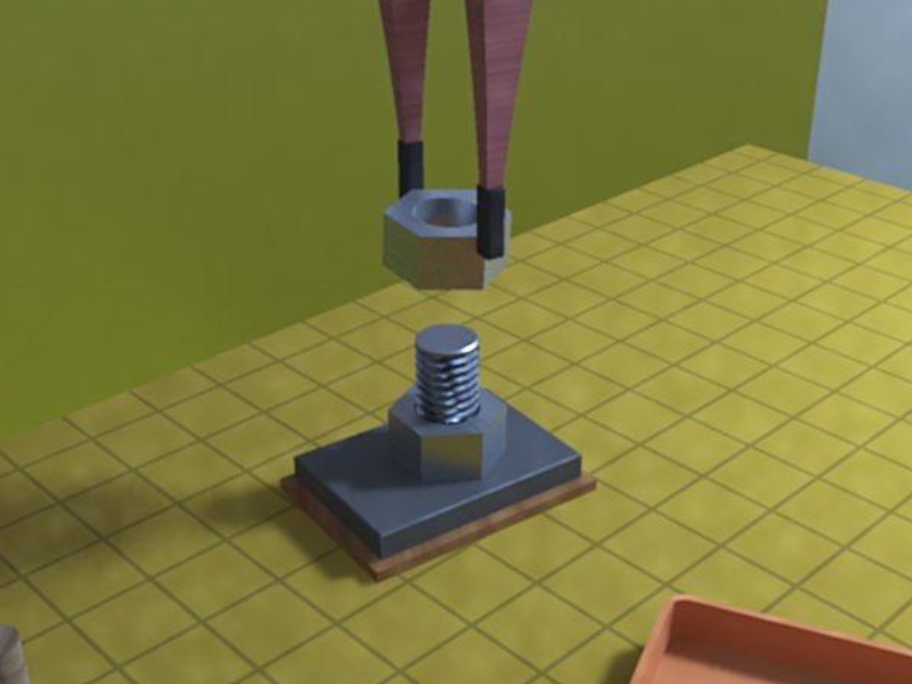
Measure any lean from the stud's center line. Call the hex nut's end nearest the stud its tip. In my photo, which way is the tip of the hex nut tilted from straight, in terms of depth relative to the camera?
Away from the camera
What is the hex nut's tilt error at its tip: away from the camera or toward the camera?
The tip is off by 2° away from the camera.
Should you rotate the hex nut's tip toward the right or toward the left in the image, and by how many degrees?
Toward the right, 3°
